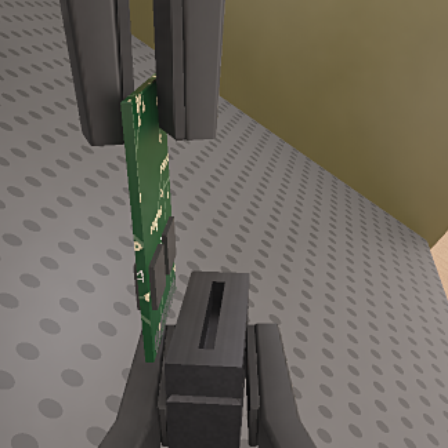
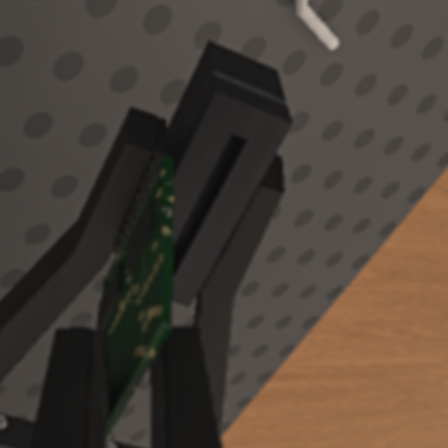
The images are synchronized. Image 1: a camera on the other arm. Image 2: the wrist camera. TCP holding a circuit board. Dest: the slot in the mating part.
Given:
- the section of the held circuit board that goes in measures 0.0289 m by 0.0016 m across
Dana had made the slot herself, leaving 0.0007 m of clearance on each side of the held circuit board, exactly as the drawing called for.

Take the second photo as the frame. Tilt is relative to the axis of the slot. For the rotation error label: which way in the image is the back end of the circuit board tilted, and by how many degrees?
Left, 2°
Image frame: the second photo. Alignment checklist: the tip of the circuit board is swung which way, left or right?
right
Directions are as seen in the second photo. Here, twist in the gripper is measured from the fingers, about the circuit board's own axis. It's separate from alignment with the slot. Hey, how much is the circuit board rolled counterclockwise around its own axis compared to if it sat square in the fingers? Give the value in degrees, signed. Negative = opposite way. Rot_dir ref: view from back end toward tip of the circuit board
-23
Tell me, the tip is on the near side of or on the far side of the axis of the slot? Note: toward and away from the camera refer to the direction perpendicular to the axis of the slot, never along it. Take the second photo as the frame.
Far side
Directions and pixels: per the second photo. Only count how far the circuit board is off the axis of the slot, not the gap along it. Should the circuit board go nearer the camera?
Yes
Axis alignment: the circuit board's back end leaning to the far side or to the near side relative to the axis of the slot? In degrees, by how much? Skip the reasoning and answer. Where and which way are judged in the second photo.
1 degree to the far side
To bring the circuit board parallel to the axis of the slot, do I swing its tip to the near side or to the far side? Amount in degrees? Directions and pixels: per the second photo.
1 degree to the far side
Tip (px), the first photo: (162, 322)
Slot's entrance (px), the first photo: (213, 311)
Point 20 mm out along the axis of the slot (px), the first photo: (213, 222)
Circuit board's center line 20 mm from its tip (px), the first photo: (155, 230)
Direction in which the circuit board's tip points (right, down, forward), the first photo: [0.01, 0.86, 0.51]
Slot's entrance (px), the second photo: (201, 208)
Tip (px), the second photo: (136, 222)
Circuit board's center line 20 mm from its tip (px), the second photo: (132, 289)
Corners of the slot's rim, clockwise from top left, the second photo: (232, 133), (248, 139), (174, 276), (159, 271)
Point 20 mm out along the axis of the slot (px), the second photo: (208, 273)
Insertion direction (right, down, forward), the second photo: [-0.02, -0.64, 0.77]
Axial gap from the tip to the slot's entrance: 0.0006 m
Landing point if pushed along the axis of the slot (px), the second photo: (136, 220)
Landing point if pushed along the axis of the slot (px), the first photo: (162, 325)
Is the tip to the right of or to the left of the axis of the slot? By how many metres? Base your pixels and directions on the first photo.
0.0106 m left
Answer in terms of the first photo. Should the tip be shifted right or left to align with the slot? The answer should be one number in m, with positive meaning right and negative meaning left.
+0.0106
